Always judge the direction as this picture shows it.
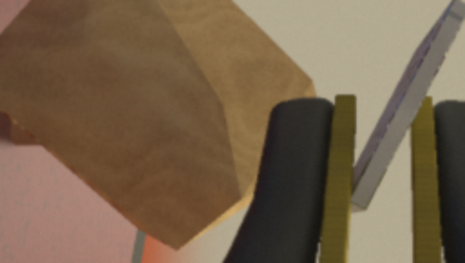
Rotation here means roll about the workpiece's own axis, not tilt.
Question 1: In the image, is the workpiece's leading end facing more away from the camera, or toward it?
away
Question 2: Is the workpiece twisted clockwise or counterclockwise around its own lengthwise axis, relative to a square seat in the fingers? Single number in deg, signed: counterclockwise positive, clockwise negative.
-26.4
